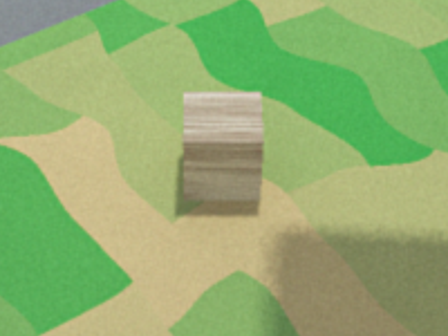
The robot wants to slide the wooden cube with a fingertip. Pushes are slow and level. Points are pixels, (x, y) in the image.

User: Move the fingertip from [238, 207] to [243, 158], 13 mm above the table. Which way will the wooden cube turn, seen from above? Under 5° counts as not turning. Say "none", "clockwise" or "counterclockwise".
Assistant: counterclockwise
